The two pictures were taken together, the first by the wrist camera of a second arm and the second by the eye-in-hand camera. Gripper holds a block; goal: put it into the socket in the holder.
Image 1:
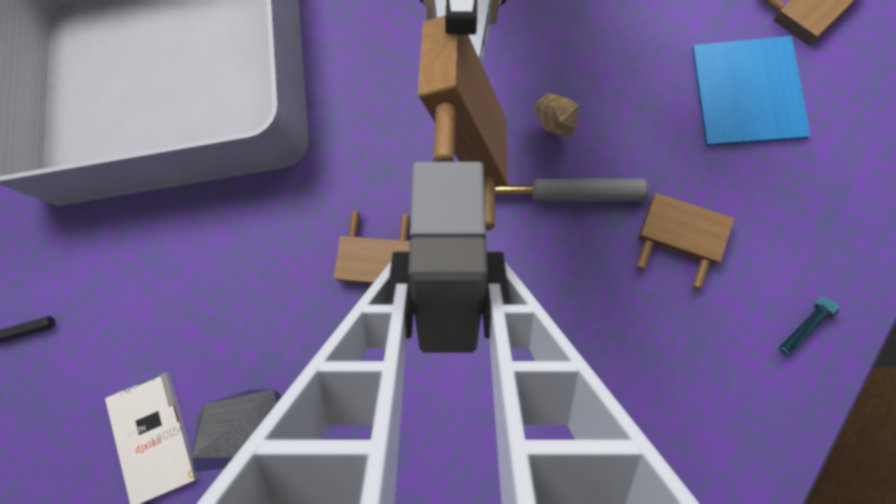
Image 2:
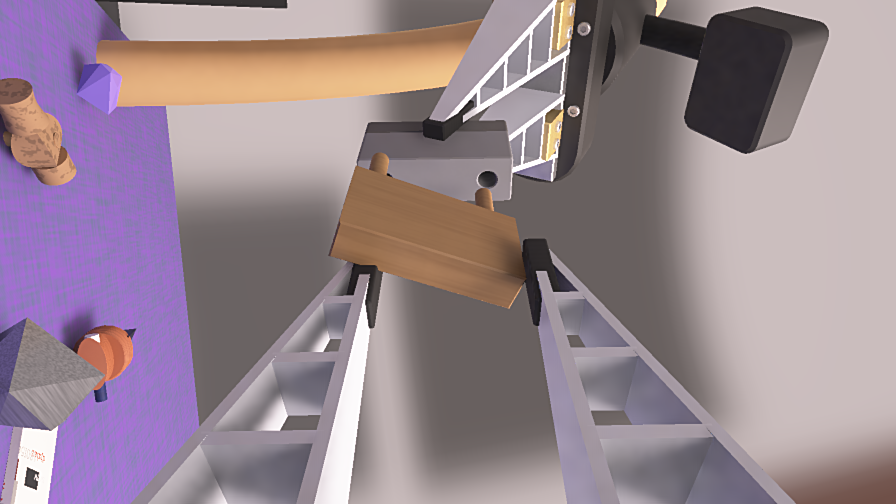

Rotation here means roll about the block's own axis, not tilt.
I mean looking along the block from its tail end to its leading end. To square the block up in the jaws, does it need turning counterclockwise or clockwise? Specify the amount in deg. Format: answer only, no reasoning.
22.0° counterclockwise
